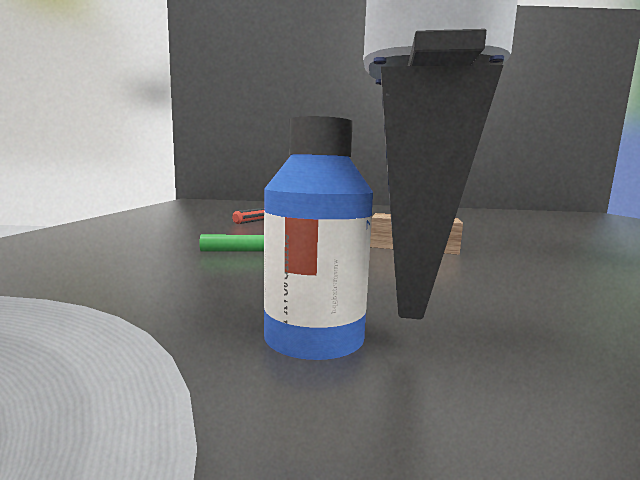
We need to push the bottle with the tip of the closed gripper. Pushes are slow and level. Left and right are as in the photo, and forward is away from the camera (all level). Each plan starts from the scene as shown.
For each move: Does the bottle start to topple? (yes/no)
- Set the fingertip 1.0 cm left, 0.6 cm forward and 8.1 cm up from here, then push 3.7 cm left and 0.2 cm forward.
yes
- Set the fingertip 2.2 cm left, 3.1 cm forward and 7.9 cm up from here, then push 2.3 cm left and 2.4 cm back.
yes
